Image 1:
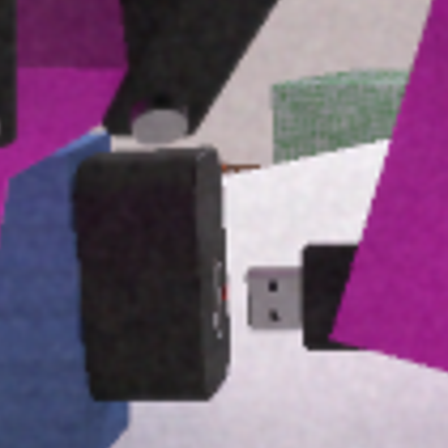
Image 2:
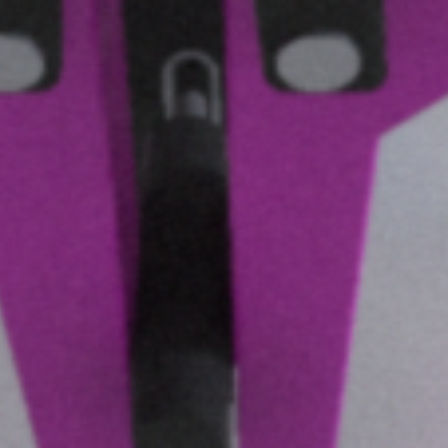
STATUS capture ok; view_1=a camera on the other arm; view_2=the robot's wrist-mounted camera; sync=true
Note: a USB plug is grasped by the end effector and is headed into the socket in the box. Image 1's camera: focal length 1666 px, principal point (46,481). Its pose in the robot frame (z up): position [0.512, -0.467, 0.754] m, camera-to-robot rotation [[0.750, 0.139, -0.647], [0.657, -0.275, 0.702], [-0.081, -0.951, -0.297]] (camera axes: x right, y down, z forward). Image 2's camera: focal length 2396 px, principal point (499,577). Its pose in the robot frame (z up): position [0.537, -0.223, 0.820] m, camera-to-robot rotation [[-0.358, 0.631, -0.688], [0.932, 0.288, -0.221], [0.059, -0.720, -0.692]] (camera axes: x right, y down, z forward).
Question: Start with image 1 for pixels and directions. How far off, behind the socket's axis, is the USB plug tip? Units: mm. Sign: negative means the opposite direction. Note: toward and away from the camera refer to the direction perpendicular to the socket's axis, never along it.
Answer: 0
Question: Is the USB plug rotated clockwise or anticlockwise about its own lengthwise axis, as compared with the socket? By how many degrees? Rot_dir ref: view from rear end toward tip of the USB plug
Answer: 0 deg
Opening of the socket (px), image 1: (217,299)
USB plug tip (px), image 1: (248,299)
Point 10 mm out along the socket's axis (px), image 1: (297,297)
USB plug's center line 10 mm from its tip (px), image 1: (328,297)
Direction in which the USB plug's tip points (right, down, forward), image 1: [-0.96, -0.01, 0.29]
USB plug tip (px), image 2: (191,134)
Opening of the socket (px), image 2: (192,105)
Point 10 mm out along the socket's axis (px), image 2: (190,177)
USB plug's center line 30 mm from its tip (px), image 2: (183,373)
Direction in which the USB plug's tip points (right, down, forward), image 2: [-0.07, -0.69, 0.72]
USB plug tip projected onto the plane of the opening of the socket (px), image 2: (192,107)
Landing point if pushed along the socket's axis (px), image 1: (217,300)
